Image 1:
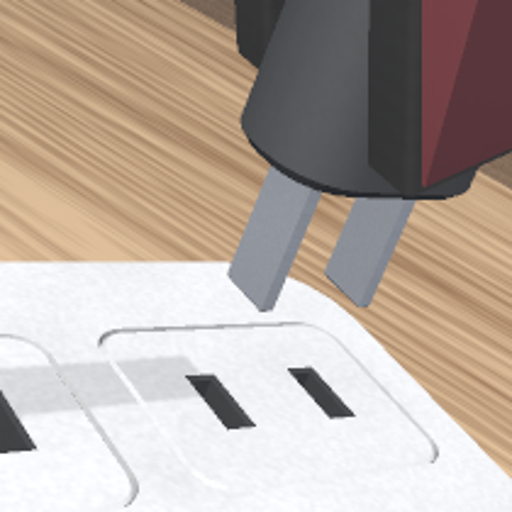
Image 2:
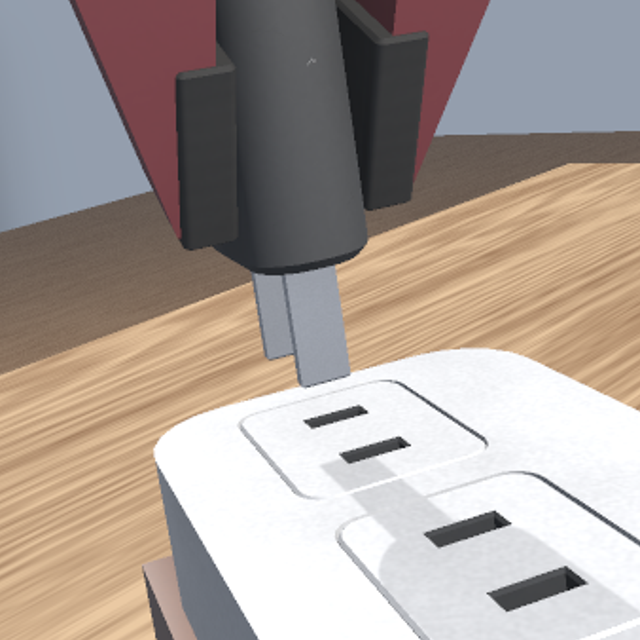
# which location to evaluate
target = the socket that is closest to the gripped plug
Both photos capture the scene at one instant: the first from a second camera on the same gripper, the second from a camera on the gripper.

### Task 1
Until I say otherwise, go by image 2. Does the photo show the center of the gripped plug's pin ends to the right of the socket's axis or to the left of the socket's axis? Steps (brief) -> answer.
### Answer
Tip at x=306, y=367, socket at x=354, y=432
Gap along the axis ≈ 9.2 mm
Pushed straight in, it lands at x=316, y=435
Its miss has a component of 37.8 px to the left
Scale that way ≈ 7.86 px/mm
Offset = 37.8 / 7.86 = 4.8 mm
Final answer: Left

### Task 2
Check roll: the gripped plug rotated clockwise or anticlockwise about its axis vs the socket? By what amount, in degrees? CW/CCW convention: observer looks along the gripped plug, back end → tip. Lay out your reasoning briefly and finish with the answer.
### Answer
Across its tip, its midline runs from x=283, y=373 to x=329, y=361
Matched to the socket, that would run from x=282, y=373 to x=329, y=361
So it's rolled about 1° anticlockwise
Final answer: Anticlockwise, 1°

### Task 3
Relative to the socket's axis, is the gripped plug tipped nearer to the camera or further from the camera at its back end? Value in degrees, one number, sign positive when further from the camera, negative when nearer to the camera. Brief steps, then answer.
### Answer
If it were straight, the gripped plug would be seen about 71° from end-on
It's seen about 71° from end-on
Its back end leans 71 - 71 = 0°
Final answer: 0

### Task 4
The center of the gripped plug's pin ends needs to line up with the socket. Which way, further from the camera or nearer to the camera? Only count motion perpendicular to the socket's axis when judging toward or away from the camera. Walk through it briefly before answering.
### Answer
Image 2: tip at x=306, y=367, socket at x=354, y=432
Image 1: tip at x=298, y=293, socket at x=272, y=396
Let g be the gap along the axis, d the offset away from image 2's camera, and s the offset to the right in image 2
s ≈ -4.8 mm
In image 2 it looks 8.7 mm out along the axis: 0.92 g + 0.39 d + 0.01 s = 8.7
In image 1 it looks -1.7 mm across the axis (right is positive): 0.88 d + 0.47 s = -1.7
Solving: g = 9.2 mm, d = 0.6 mm
Final answer: Nearer
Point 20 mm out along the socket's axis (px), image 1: x=346, y=224
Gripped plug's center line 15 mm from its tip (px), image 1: x=353, y=164
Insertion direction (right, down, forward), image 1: [-0.37, 0.88, 0.31]
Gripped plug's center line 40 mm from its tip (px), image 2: x=257, y=49
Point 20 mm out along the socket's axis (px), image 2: x=332, y=280
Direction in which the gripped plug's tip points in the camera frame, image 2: [0.15, 0.97, 0.18]
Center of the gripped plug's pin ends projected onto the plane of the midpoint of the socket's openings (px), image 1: x=266, y=368

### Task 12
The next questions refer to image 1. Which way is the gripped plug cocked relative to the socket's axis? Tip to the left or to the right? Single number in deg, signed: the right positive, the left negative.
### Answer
0
